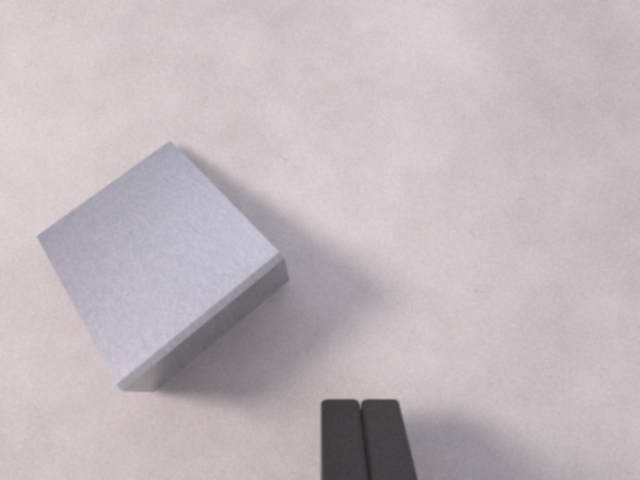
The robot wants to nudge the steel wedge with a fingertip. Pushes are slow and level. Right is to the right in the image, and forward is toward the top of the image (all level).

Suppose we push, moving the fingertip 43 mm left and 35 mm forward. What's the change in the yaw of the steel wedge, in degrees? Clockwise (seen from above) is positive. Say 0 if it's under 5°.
0
